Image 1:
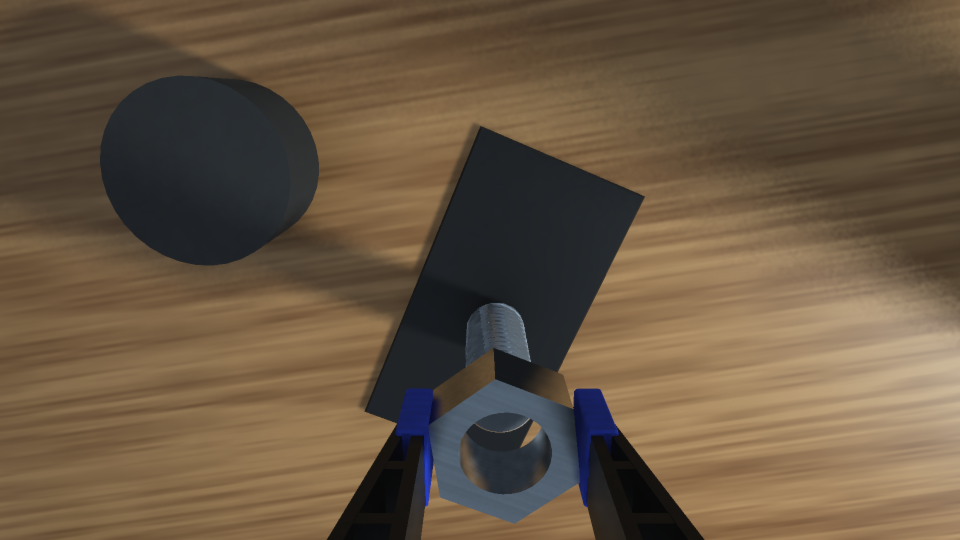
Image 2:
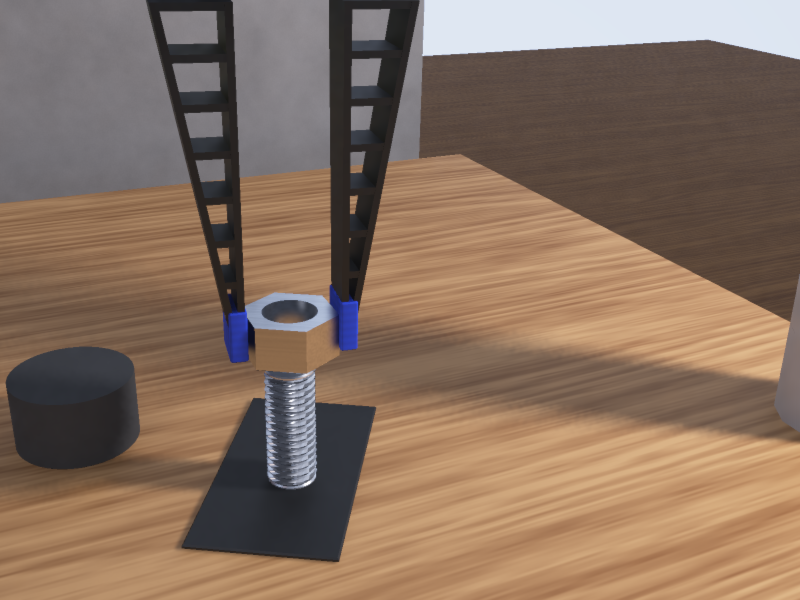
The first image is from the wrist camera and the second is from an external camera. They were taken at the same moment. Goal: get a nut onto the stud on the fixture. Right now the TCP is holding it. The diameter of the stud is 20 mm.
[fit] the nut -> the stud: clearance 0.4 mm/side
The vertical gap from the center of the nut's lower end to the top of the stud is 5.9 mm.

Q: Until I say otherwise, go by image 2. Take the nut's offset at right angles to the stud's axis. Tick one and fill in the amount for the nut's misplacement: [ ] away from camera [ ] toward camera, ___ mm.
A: Toward camera, 0.6 mm
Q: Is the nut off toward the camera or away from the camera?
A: toward the camera
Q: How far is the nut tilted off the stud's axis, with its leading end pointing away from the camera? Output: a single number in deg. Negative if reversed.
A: 0
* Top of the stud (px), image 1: (500, 400)
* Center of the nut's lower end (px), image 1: (502, 415)
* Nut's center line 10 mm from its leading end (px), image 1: (504, 437)
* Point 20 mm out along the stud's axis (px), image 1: (502, 444)
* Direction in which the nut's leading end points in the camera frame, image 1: [0.00, -0.28, 0.96]
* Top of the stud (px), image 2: (289, 365)
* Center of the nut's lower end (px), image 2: (290, 352)
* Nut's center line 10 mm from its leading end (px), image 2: (290, 328)
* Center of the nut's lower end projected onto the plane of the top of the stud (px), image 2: (290, 366)
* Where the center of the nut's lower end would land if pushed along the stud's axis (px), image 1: (501, 403)
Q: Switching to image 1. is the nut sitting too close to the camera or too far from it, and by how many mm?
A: too far from the camera, 0.7 mm
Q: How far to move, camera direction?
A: 0.7 mm toward the camera.
